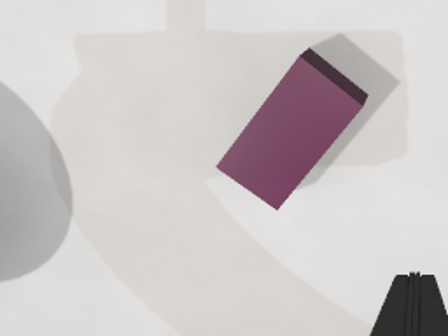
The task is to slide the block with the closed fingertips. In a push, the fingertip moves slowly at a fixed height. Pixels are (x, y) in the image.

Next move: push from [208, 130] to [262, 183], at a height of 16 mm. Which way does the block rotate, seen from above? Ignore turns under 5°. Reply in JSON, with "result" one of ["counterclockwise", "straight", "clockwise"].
{"result": "counterclockwise"}
